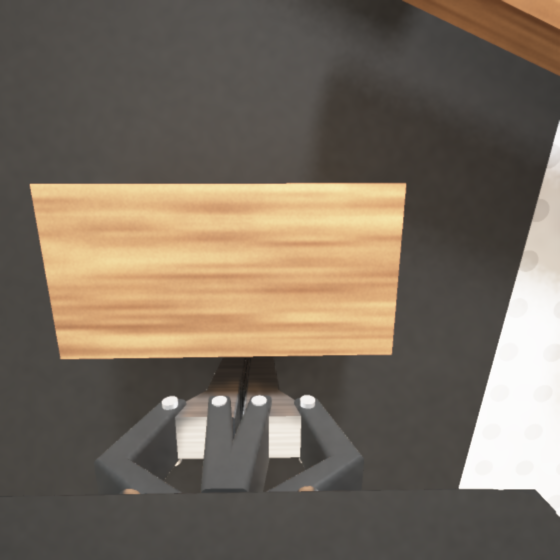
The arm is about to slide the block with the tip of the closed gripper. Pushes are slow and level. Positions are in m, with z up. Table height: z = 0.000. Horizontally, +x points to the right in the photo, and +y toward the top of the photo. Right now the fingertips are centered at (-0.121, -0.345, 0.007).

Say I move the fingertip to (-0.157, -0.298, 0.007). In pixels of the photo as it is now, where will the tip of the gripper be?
(151, 263)

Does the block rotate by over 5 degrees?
Yes.

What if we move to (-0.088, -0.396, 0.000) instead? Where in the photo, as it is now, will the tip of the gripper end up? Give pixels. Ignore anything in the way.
(318, 461)

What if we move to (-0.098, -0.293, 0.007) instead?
(303, 251)
